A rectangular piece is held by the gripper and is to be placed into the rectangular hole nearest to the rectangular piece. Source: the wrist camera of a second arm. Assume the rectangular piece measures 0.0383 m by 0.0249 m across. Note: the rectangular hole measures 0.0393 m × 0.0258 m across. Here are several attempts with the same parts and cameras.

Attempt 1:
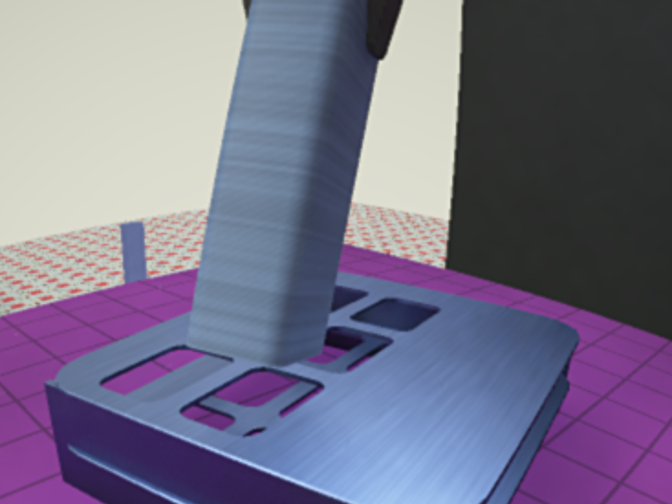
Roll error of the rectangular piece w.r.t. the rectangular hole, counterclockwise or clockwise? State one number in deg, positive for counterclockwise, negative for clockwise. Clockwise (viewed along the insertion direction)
13.5

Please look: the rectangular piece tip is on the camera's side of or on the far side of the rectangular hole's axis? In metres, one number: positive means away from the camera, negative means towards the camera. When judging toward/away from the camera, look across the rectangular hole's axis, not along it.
-0.007

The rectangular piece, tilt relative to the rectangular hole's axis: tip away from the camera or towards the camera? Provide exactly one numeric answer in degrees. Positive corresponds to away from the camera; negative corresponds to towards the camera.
-11.9

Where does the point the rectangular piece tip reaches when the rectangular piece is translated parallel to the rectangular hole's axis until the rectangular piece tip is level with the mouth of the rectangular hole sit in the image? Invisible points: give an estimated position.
(259, 409)

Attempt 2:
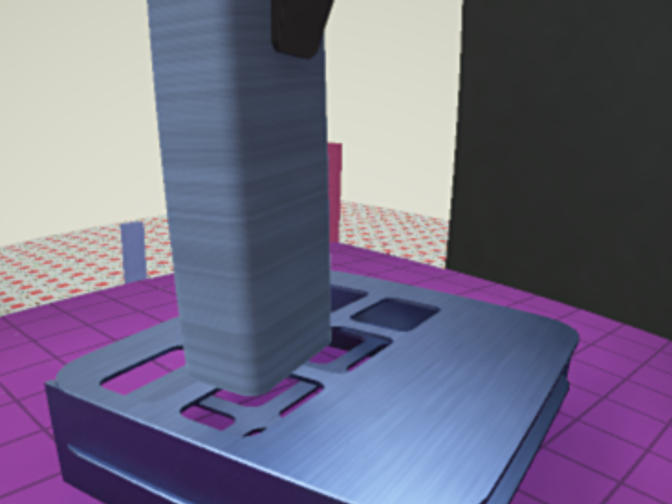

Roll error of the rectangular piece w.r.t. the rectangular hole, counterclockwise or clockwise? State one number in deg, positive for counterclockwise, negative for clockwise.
0.7

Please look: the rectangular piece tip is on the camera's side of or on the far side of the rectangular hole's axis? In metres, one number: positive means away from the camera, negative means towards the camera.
0.001

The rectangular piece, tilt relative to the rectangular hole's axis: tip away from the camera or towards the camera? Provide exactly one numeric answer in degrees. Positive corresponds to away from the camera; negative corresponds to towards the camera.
4.6

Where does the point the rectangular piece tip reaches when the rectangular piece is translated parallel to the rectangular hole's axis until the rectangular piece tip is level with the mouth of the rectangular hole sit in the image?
(261, 396)

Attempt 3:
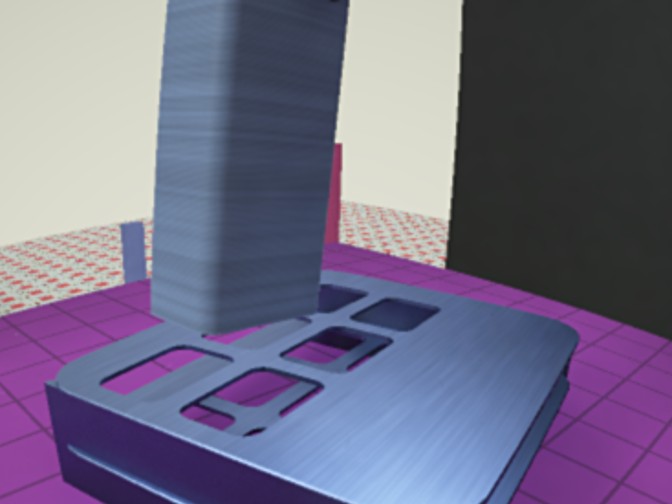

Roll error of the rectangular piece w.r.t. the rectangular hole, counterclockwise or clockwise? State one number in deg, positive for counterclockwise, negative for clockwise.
-10.1

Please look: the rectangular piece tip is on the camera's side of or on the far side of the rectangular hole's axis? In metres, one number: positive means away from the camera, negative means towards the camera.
-0.006

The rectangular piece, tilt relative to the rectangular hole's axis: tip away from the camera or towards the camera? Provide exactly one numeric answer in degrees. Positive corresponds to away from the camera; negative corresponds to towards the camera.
-2.1

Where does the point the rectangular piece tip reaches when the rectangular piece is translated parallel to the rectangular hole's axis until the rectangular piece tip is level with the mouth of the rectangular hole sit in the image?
(238, 408)

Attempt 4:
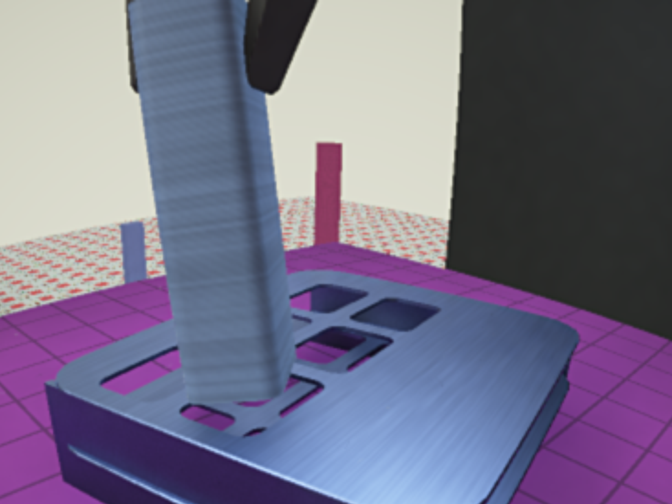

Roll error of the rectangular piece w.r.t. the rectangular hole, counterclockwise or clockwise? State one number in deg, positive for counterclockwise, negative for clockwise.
27.1

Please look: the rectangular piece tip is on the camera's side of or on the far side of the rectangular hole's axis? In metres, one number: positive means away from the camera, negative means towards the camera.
0.002

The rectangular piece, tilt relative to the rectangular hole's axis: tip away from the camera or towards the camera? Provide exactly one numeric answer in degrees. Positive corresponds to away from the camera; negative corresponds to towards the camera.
-5.5

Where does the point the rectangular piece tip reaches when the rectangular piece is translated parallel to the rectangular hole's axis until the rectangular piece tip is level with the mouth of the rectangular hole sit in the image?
(246, 394)

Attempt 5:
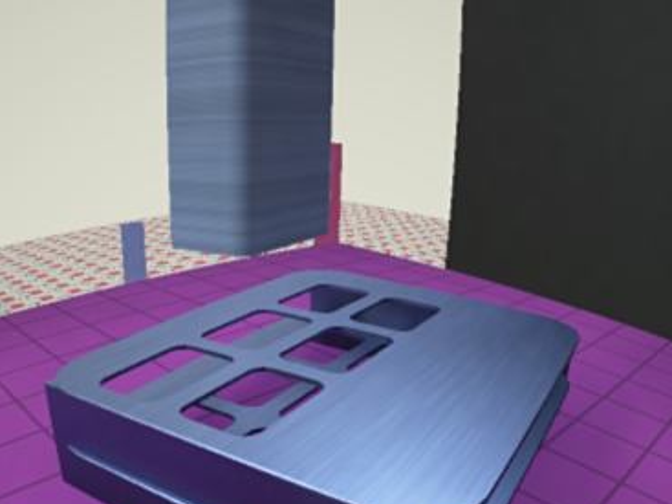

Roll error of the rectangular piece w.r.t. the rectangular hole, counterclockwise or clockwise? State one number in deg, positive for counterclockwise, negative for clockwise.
0.0

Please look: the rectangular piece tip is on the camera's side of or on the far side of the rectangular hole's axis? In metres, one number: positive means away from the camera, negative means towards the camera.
0.000

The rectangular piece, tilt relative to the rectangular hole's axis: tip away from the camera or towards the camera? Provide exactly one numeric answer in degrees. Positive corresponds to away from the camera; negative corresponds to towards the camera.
0.0

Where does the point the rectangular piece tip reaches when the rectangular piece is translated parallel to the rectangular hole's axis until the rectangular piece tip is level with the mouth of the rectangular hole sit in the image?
(254, 397)

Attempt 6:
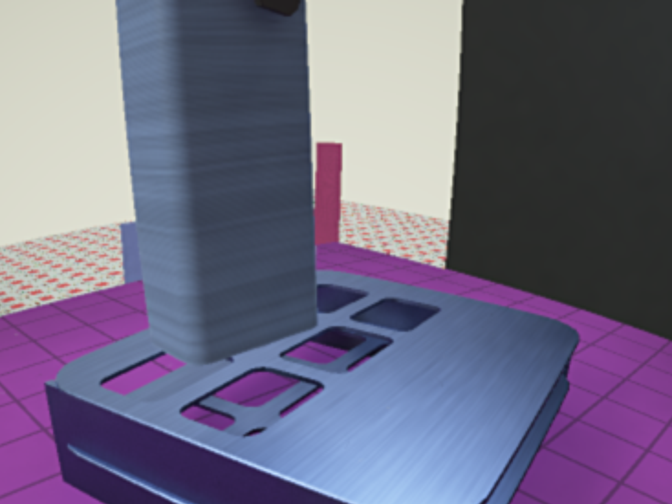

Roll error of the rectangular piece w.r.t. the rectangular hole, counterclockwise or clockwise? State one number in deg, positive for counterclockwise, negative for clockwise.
-16.7

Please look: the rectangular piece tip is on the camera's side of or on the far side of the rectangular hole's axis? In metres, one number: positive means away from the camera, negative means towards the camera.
-0.006

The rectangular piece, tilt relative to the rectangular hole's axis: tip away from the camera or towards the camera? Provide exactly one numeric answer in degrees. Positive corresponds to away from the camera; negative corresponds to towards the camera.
0.6

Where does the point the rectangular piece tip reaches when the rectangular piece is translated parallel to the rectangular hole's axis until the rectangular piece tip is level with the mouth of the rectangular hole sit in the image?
(237, 408)
